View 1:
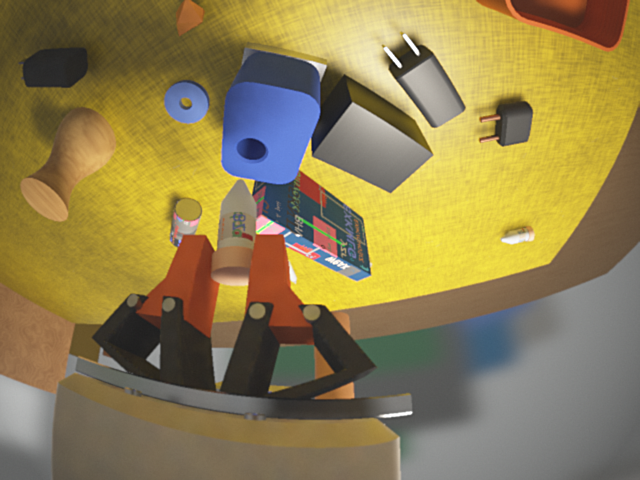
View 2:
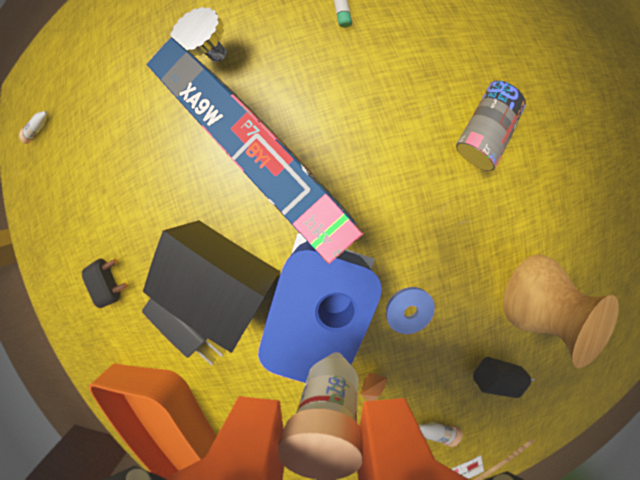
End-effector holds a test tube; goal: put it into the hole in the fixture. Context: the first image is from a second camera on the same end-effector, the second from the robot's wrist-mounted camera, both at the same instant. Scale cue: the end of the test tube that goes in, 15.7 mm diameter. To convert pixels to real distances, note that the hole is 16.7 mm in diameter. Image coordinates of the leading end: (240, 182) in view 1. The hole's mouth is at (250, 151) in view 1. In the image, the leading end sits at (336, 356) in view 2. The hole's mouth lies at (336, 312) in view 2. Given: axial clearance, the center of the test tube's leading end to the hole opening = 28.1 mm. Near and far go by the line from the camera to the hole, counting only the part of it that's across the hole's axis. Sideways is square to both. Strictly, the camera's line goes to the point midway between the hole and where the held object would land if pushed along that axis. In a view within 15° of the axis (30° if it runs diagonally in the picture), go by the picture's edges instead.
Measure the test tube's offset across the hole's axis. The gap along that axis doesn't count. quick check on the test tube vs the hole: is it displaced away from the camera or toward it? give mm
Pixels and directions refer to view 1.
toward the camera, 6.2 mm
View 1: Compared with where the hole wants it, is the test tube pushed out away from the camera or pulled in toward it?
Pulled in
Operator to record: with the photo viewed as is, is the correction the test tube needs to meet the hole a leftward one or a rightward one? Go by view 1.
Rightward
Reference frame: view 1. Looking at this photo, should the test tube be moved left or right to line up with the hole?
It should be moved right.
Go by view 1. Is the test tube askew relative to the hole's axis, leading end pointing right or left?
Left
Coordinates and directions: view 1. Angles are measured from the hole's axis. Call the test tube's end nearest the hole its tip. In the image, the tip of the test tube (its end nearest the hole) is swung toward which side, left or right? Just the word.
left
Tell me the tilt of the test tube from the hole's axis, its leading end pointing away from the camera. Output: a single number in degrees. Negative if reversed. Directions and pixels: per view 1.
3
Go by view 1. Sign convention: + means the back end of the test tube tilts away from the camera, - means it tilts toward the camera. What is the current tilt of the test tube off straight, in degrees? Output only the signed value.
-3
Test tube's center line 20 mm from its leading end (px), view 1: (238, 217)
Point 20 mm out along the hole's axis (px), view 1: (244, 178)
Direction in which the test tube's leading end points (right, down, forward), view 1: [-0.12, -0.87, 0.49]
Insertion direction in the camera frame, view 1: [0.00, -0.88, 0.48]
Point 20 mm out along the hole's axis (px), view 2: (338, 332)
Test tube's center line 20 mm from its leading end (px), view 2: (331, 390)
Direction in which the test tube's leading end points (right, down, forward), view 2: [0.13, -0.12, 0.98]
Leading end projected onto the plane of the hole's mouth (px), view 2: (333, 325)
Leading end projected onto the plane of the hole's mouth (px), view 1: (250, 142)
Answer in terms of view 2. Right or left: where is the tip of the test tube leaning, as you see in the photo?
right
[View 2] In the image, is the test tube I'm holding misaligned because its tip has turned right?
Yes
